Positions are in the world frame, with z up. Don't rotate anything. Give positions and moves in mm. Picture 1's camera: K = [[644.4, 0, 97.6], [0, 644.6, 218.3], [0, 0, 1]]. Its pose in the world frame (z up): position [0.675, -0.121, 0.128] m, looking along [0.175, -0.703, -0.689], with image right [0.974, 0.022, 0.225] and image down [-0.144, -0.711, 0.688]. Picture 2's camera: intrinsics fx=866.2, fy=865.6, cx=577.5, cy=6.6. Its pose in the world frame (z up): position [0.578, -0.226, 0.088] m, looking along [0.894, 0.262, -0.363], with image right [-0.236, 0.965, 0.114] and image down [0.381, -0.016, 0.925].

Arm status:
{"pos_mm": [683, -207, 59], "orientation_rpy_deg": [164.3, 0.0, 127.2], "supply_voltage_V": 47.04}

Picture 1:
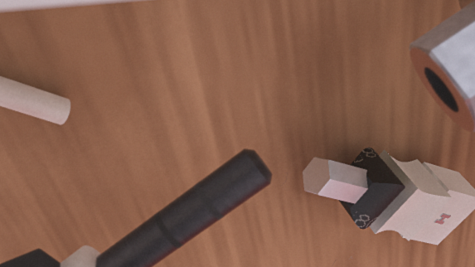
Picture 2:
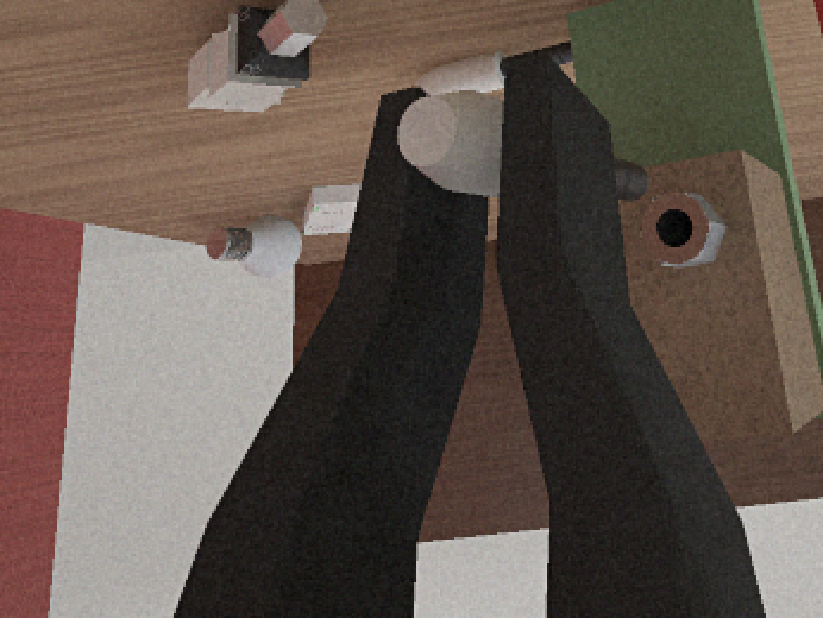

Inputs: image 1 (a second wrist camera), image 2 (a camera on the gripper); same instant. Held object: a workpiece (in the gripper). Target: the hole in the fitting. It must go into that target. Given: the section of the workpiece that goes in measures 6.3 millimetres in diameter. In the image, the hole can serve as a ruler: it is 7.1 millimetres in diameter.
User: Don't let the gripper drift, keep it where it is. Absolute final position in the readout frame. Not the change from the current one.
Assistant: [683, -207, 59]

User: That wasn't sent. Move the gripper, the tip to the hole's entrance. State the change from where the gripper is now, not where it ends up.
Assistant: [19, 13, 6]
